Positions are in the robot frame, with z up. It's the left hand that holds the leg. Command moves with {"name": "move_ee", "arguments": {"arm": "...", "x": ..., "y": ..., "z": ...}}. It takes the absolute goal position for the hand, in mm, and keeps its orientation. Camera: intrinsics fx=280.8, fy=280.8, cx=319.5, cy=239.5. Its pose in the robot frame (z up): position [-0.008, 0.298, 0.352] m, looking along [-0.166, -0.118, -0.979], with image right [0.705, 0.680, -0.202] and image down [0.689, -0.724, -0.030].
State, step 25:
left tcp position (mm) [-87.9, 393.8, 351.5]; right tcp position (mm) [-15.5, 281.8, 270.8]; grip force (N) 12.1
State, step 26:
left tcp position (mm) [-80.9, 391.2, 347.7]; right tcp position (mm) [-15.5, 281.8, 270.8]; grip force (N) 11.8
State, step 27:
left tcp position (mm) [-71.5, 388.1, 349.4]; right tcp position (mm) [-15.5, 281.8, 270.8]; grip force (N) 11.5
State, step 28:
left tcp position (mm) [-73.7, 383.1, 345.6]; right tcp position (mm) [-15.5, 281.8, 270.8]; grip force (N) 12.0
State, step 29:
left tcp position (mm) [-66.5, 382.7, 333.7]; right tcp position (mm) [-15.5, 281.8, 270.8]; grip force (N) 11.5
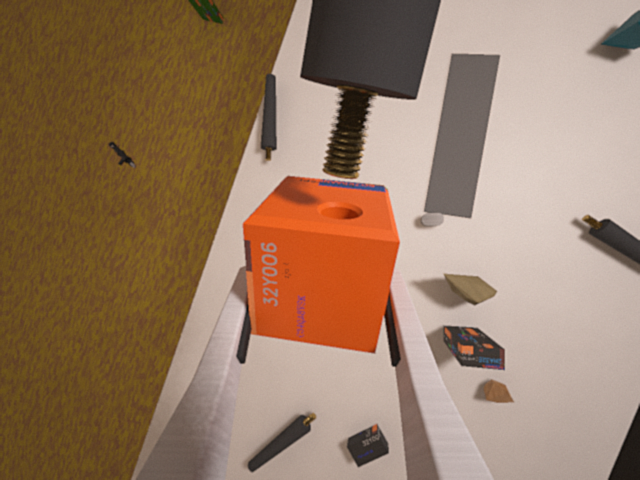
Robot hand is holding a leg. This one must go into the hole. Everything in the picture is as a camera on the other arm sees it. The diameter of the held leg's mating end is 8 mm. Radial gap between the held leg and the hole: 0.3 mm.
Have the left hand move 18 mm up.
{"name": "move_ee", "arguments": {"arm": "left", "x": -66.5, "y": 382.7, "z": 351.7}}
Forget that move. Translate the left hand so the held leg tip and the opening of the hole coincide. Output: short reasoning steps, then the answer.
Now at [-66.5, 382.7, 333.7]
Move by [3.9, -5.3, -6.1]
x: -66.5 + 3.9 = -62.6
y: 382.7 - 5.3 = 377.4
z: 333.7 - 6.1 = 327.6
=> {"name": "move_ee", "arguments": {"arm": "left", "x": -62.6, "y": 377.4, "z": 327.6}}
